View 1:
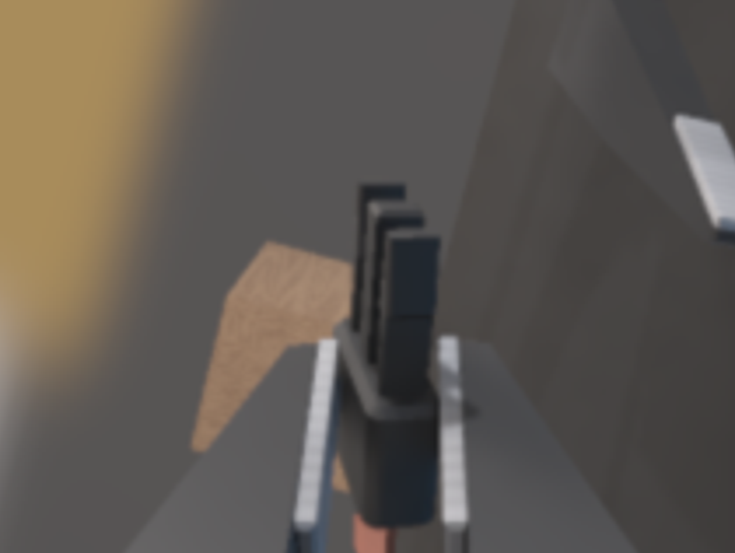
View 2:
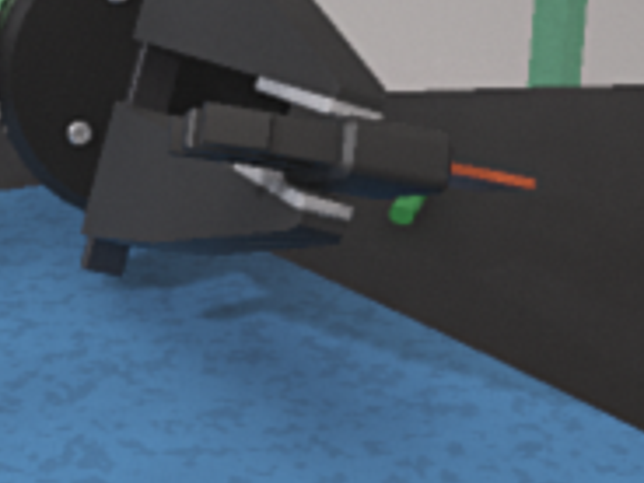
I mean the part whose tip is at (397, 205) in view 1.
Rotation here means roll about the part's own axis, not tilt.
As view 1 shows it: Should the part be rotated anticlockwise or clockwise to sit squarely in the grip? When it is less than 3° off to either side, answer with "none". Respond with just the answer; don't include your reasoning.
clockwise

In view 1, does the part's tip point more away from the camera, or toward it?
toward

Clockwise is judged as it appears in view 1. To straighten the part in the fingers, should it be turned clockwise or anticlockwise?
clockwise

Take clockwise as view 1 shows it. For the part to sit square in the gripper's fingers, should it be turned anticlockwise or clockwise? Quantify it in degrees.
clockwise, 14°
